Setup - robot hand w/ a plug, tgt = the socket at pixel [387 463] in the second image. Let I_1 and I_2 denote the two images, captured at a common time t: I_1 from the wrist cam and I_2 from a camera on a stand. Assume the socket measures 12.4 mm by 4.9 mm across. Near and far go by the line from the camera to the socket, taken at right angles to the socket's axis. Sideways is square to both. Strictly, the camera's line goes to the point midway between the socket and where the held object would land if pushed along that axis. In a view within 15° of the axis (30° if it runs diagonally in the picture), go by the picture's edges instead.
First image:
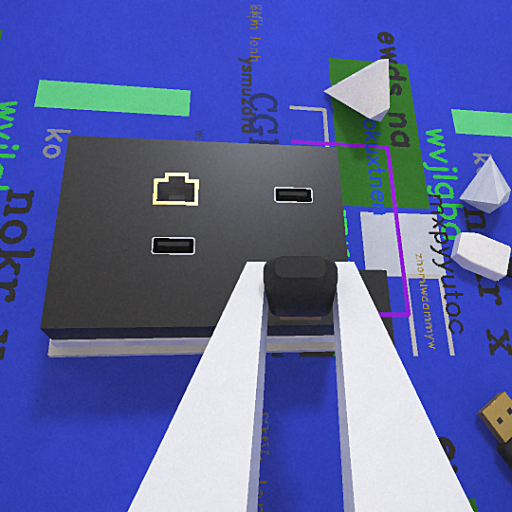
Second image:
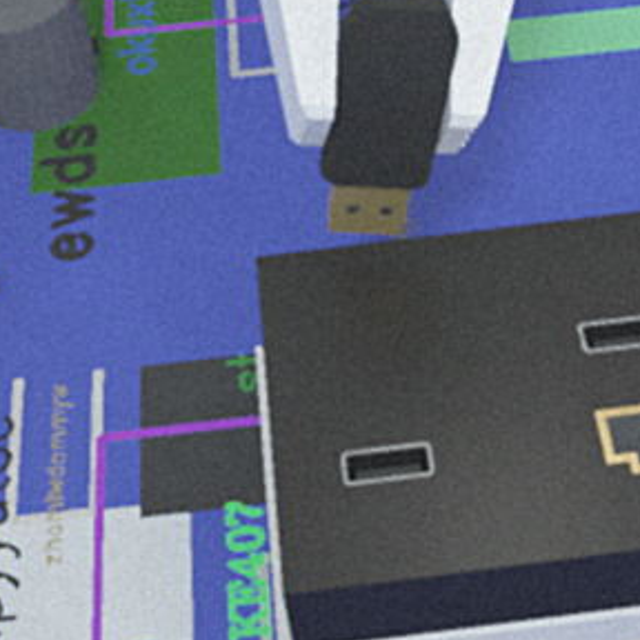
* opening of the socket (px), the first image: (293, 195)
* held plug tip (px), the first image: (300, 312)
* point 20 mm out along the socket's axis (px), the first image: (305, 168)
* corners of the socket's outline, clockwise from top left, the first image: (275, 188), (311, 189), (311, 202), (275, 201)
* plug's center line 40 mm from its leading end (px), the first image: (300, 274)
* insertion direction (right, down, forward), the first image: [-0.18, 0.45, 0.88]
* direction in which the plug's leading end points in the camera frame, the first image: [0.01, 0.44, 0.90]
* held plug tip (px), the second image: (364, 224)
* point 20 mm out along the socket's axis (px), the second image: (380, 382)
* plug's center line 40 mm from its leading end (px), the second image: (399, 33)
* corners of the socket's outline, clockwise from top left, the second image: (344, 455), (427, 444), (431, 472), (347, 482)
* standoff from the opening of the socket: 7.0 mm
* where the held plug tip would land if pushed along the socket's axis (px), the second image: (366, 253)
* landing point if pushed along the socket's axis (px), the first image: (296, 317)
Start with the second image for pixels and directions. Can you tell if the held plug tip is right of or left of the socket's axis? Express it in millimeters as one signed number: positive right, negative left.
-0.3
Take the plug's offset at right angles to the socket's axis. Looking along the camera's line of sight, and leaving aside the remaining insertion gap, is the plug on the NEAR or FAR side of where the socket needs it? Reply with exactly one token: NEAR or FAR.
FAR
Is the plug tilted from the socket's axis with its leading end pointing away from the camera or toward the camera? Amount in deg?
toward, 0.8 degrees
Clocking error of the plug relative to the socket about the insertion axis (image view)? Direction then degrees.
CW 3.1 deg
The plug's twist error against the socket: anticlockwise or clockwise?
The twist error is clockwise.
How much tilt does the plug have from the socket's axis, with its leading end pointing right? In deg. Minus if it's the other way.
-10.9
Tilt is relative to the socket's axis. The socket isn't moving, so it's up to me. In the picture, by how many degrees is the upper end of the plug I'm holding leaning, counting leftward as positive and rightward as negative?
-10.9°
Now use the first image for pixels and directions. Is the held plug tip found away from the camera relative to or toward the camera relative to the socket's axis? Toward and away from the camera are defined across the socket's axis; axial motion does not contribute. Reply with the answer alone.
toward
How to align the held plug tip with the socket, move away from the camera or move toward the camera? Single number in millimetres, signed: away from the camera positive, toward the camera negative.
36.1
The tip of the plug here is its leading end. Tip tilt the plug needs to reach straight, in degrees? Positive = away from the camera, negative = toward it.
-5.9°
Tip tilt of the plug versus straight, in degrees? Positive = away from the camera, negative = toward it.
+5.9°
